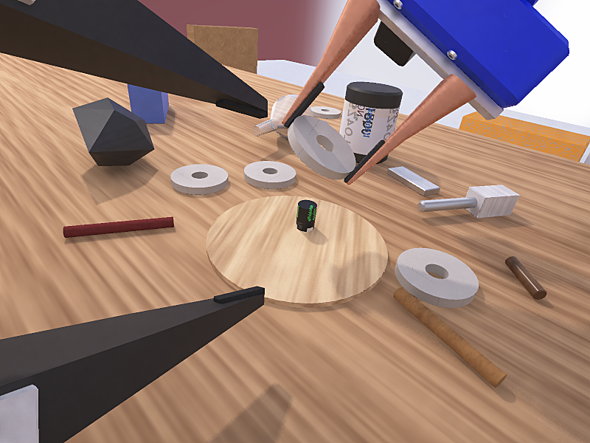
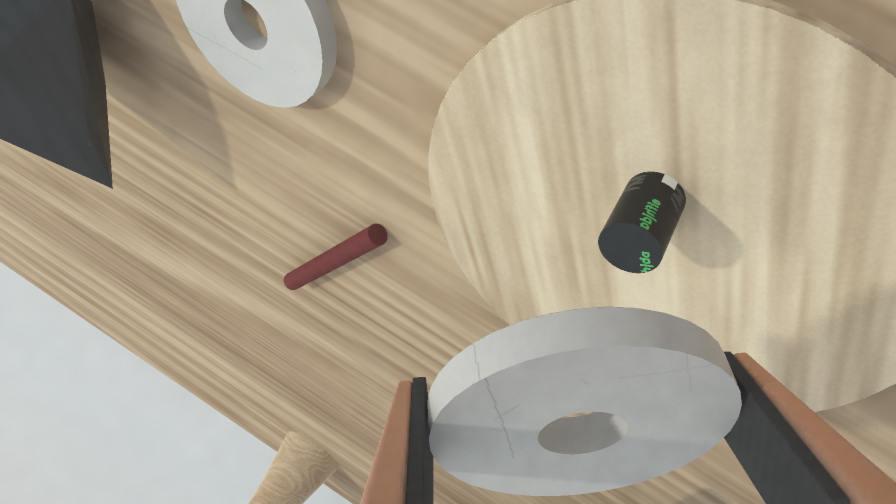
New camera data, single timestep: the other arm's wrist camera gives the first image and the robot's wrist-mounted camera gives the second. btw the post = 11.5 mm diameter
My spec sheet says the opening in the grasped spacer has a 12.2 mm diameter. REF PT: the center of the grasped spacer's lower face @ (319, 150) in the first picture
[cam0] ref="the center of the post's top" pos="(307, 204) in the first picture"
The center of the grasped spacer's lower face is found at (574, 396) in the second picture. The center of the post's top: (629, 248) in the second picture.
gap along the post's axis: 34.0 mm
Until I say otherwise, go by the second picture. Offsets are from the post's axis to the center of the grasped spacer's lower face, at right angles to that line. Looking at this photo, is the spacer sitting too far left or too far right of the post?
It's sitting too far right.
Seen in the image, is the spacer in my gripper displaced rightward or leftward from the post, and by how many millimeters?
Rightward, 2.1 mm
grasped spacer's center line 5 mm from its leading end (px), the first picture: (324, 144)
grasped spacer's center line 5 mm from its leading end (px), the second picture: (581, 428)
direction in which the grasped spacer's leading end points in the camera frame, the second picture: [-0.05, -0.73, 0.68]
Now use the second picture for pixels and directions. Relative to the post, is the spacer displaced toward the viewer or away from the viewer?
Toward the viewer
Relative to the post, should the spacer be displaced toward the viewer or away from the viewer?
Away from the viewer
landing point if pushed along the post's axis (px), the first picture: (312, 204)
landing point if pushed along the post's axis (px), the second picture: (644, 245)
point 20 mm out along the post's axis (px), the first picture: (311, 173)
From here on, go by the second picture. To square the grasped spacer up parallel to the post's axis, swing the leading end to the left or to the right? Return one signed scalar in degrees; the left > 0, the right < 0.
-32
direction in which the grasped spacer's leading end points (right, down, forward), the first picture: [-0.53, 0.56, 0.64]
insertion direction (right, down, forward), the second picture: [0.48, -0.64, 0.60]
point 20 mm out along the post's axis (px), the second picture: (590, 328)
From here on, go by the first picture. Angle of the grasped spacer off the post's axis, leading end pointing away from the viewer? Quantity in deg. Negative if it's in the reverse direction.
14
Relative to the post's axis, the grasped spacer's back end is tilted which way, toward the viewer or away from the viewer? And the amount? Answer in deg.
toward, 14°
